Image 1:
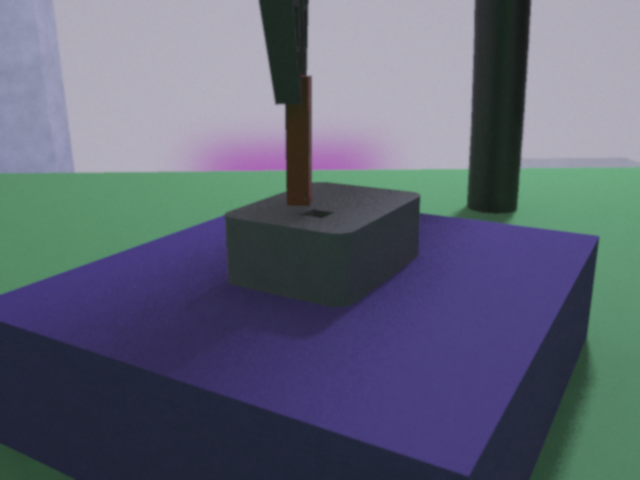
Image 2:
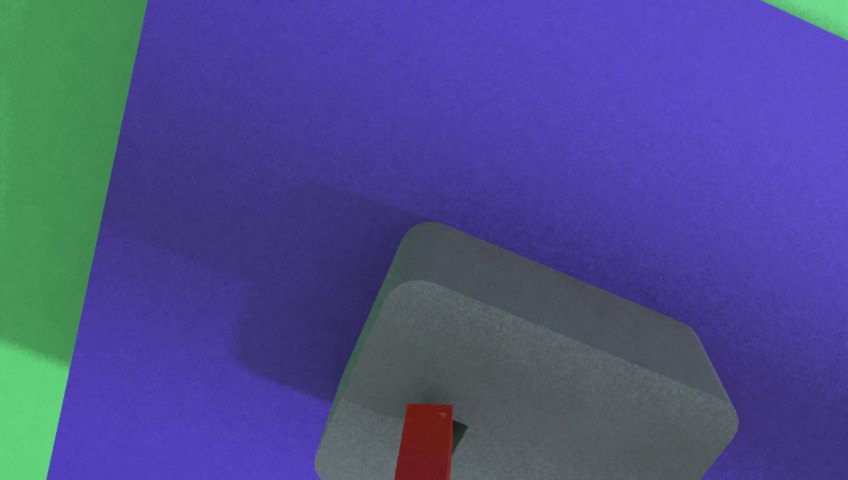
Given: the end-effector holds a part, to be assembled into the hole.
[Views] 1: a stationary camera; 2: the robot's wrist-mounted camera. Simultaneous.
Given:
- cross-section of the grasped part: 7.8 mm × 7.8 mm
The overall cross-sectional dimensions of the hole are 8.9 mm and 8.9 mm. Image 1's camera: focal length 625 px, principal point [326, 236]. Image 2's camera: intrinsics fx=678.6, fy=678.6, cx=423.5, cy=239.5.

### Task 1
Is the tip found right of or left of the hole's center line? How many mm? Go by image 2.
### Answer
Left, 1 mm
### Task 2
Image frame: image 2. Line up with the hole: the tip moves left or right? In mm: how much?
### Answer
Right, 1 mm
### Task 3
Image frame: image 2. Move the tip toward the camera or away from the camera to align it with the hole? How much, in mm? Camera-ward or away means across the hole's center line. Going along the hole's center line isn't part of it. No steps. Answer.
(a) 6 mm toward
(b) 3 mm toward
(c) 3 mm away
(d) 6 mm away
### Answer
d
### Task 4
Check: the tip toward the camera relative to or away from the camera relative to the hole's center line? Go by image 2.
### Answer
Toward
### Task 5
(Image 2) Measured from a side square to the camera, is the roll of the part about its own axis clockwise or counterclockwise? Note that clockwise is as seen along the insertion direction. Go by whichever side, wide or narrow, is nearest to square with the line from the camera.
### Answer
Counterclockwise
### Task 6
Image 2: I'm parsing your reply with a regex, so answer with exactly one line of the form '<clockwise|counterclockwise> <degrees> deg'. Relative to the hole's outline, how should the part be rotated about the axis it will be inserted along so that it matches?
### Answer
clockwise 24 deg
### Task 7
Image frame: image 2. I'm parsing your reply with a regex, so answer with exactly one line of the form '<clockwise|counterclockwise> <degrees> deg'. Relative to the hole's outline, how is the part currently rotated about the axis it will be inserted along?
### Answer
counterclockwise 24 deg
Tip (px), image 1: [299, 203]
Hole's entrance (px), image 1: [317, 213]
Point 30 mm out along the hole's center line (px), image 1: [316, 126]
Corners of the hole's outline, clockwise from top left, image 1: [299, 214], [313, 209], [335, 212], [322, 218]
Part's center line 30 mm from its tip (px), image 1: [298, 115]
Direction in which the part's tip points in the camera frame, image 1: [0.00, 0.96, 0.29]
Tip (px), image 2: [430, 421]
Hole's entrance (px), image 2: [436, 435]
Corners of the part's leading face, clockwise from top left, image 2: [407, 403], [452, 405], [452, 440], [409, 438]
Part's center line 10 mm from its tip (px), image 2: [425, 463]
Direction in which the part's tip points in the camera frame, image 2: [0.09, -0.43, 0.90]
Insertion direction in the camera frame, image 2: [0.09, -0.42, 0.90]
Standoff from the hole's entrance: 4 mm
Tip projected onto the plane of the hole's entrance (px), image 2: [432, 408]
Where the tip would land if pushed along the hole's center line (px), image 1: [299, 213]
